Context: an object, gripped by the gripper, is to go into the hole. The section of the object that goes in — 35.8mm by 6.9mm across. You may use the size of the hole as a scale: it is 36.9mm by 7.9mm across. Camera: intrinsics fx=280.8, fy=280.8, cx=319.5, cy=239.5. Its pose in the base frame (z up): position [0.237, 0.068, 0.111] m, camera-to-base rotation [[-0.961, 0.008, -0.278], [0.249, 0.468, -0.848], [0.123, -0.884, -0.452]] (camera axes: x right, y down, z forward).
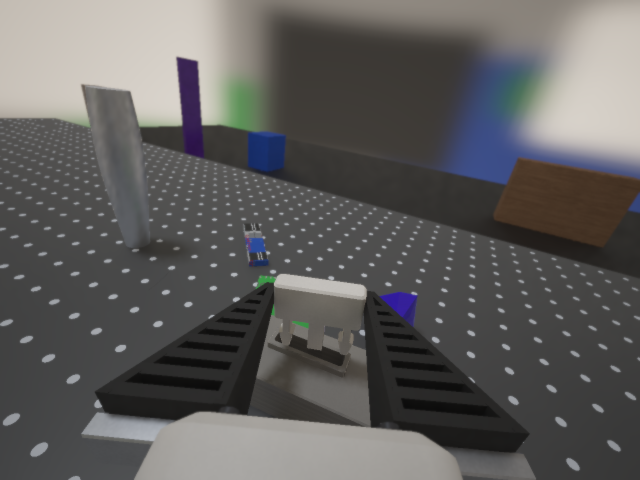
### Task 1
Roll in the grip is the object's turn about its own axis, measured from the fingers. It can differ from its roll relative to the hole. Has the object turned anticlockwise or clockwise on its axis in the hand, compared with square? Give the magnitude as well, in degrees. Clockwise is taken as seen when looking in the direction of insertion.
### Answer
Clockwise, 5 degrees
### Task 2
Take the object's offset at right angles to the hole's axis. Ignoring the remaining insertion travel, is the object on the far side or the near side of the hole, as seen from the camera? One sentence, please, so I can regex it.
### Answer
It is on the near side.
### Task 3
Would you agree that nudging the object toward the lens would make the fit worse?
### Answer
Yes
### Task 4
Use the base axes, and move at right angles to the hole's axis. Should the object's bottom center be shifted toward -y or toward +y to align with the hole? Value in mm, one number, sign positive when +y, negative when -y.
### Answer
-2.6
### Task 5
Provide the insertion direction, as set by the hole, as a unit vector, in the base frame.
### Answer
[0.00, 0.00, -1.00]
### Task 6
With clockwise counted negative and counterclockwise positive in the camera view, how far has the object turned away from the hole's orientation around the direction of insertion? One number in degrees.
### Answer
+13°
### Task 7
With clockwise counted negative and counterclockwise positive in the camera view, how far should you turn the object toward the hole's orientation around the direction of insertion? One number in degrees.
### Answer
-13°
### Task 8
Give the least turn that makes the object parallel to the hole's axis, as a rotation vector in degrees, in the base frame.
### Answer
[1, -4, 0]
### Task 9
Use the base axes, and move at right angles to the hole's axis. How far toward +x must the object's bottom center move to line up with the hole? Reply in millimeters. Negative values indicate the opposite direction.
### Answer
+1.9
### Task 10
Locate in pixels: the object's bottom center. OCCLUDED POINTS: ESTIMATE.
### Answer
(315, 344)
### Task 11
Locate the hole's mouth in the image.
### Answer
(309, 347)
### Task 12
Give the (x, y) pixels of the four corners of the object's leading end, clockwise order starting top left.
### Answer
(285, 334), (348, 344), (347, 355), (281, 344)
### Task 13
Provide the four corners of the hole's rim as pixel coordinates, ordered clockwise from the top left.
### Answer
(280, 329), (345, 354), (341, 367), (273, 339)
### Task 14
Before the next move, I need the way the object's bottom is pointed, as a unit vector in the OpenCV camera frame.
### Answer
[-0.07, 0.87, 0.48]
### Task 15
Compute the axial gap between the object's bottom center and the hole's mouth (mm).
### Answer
4.7 mm
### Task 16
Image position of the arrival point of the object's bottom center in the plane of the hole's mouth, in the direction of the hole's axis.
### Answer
(314, 351)
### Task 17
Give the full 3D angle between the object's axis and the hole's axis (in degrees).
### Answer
4 degrees
